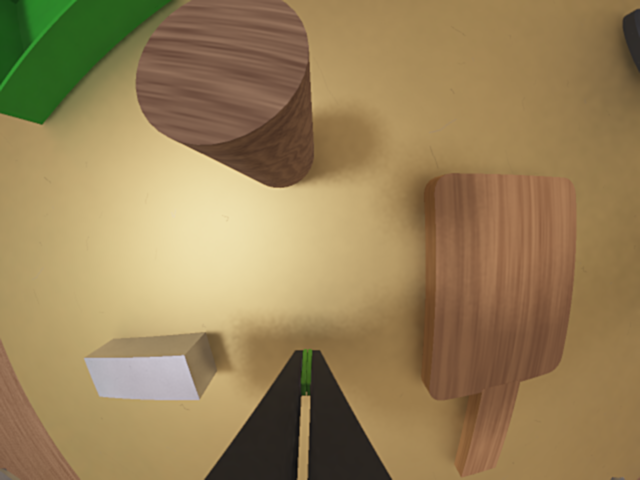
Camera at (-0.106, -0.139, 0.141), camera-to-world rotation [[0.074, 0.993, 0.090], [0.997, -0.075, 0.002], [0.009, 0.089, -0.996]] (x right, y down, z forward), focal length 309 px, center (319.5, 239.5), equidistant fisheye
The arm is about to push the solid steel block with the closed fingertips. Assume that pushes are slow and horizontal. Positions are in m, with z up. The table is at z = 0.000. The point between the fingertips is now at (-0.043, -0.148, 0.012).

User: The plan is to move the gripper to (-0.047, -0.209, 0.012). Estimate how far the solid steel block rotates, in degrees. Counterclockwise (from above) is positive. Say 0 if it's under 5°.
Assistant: 6

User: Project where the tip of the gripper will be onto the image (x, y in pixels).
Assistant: (182, 348)

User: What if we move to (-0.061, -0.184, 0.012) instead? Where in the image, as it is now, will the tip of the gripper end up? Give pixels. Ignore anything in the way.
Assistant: (226, 321)
